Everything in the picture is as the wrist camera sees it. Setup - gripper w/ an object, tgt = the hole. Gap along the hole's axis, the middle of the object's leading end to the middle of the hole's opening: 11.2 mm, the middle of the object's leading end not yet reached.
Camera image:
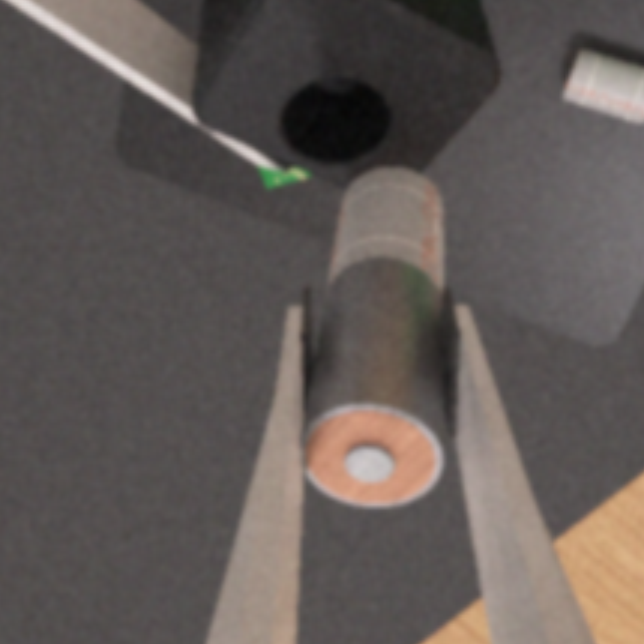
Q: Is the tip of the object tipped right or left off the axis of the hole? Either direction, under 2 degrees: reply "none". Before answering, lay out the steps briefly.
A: Tip at [392, 210]
50 mm back along its center line: [378, 368]
If it were straight, that would be at [417, 413]
The difference has a component of 35.2 px left
At about 6.01 px/mm, that's 35.2 / 6.01 = 5.9 mm
Its rear end leans asin(5.9 / 50) = 7° that way, so its tip points right
So: right
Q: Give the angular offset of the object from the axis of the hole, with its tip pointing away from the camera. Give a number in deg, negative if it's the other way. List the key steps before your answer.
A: If it were straight, the object would be seen about 44° from end-on
It's seen about 31° from end-on
Its rear end leans 44 - 31 = 13° towards the camera, so its tip points away from the camera
So: 13
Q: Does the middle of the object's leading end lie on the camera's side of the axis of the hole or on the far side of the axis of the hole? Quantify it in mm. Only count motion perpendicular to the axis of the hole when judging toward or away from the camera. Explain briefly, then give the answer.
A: Tip at [392, 210], hole at [336, 124]
Gap along the axis ≈ 11.2 mm
Pushed straight in, it lands at [387, 174]
Its miss has a component of 55.1 px away from the camera
Scale that way ≈ 3.62 px/mm
Offset = 55.1 / 3.62 = 15.2 mm
So: 15.2 mm to the far side
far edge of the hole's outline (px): [341, 165]
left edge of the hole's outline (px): [282, 130]
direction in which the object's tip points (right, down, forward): [0.11, -0.55, 0.83]
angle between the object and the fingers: 10 degrees
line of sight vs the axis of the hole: 39 degrees
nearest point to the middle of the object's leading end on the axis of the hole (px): [338, 160]
